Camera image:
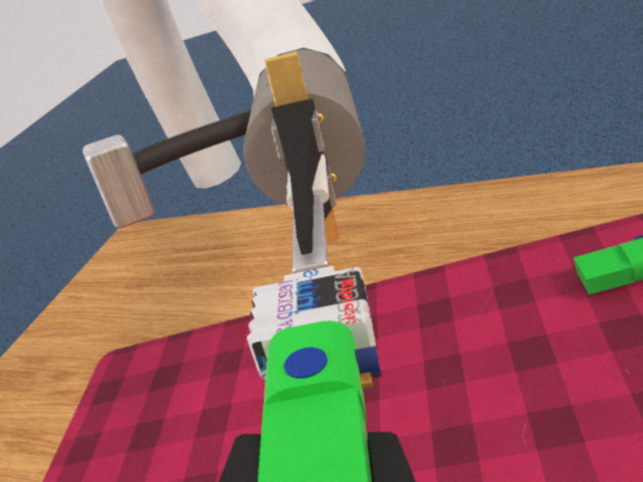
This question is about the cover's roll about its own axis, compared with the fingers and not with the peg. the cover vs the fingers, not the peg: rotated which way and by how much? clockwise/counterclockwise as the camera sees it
counterclockwise, 11.8°
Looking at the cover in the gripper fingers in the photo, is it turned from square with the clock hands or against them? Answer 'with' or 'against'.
against
